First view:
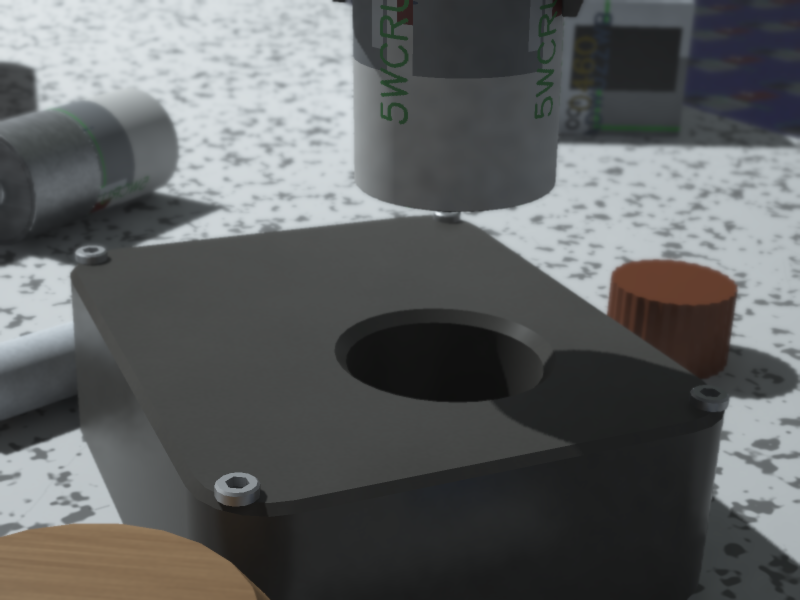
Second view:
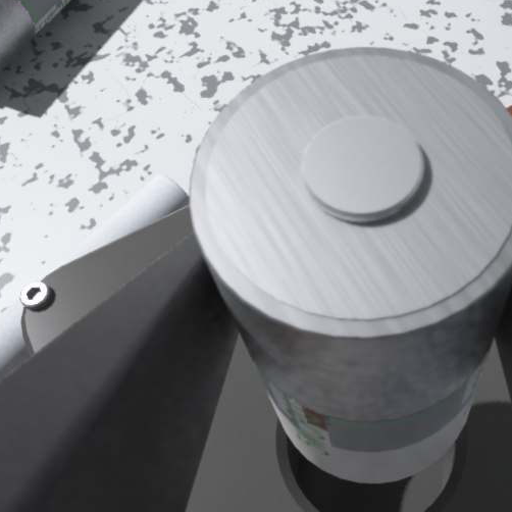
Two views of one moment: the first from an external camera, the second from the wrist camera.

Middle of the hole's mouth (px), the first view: (445, 351)
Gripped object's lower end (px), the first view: (454, 180)
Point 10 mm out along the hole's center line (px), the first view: (448, 298)
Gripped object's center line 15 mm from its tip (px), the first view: (456, 90)
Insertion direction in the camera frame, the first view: [-0.04, 0.92, 0.38]
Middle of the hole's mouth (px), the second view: (372, 431)
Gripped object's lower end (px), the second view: (373, 375)
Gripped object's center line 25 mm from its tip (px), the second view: (370, 316)
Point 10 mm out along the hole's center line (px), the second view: (372, 417)
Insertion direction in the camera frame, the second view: [-0.02, 0.59, 0.80]
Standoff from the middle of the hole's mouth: 30.4 mm
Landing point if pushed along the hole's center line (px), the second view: (371, 425)
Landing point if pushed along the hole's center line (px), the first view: (445, 348)

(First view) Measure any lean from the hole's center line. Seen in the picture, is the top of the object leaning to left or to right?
left

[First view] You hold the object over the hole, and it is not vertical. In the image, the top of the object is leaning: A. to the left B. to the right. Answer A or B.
A

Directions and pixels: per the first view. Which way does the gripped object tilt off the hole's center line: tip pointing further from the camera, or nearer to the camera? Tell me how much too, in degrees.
1° further

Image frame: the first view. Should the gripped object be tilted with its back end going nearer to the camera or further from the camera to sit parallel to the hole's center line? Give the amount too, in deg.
1° further

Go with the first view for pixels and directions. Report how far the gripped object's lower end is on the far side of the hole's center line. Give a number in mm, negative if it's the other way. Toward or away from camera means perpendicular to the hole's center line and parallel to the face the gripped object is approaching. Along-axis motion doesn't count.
1.2

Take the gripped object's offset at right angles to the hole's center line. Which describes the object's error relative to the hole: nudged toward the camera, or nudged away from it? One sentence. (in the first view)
It's nudged away from the camera.
